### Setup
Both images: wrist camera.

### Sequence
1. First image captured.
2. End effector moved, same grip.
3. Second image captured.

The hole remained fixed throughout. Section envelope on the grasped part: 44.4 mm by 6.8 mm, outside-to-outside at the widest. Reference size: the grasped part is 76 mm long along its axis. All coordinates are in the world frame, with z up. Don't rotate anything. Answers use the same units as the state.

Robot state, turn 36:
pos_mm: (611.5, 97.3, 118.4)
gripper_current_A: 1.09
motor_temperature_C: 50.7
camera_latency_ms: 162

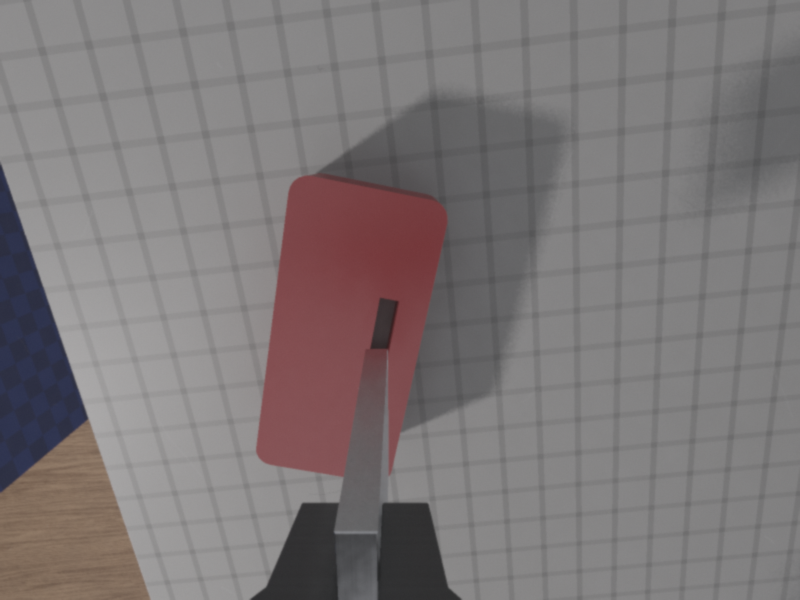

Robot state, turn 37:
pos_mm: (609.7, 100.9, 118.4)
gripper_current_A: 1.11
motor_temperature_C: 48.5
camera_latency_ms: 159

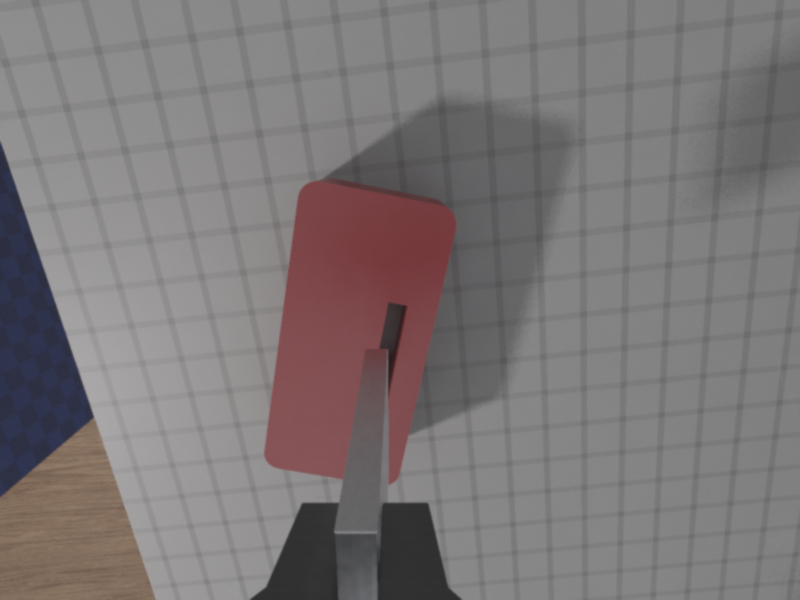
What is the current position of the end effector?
(609.7, 100.9, 118.4)
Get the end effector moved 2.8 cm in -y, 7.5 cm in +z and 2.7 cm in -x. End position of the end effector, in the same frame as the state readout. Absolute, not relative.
(582.7, 72.9, 193.4)
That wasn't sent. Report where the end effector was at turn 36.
(611.5, 97.3, 118.4)
